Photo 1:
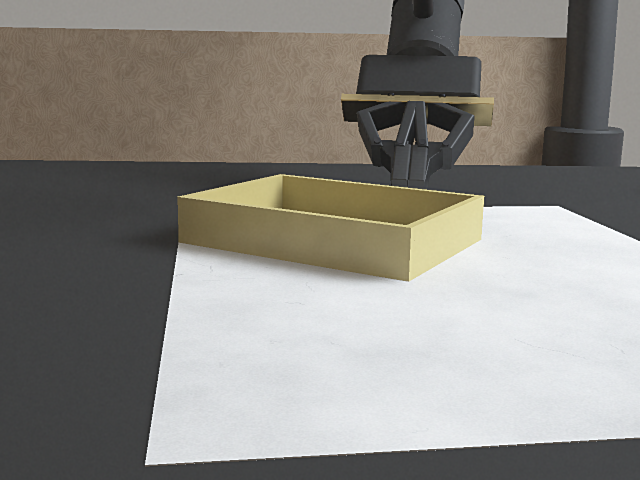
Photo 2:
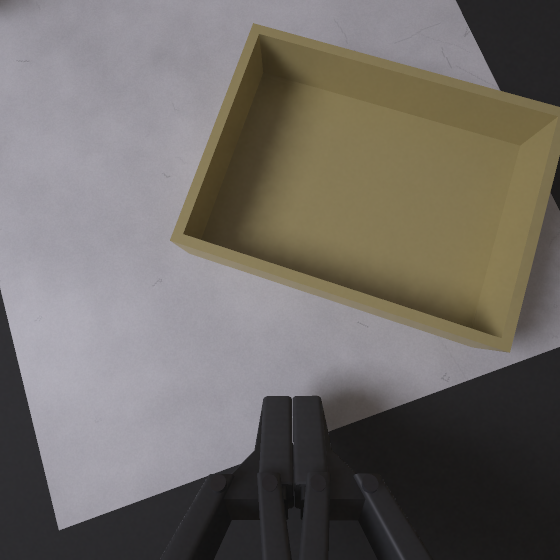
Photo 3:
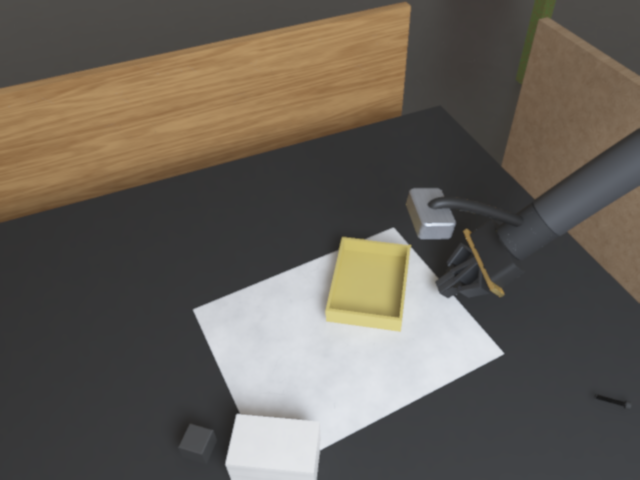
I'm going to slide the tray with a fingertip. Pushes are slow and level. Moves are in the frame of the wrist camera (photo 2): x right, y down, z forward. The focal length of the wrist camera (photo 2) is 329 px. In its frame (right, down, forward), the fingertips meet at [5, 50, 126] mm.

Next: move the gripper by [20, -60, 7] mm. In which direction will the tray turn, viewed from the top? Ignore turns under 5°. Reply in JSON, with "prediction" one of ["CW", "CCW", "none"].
{"prediction": "none"}

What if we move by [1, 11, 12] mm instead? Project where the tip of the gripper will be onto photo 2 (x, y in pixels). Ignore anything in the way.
[294, 426]
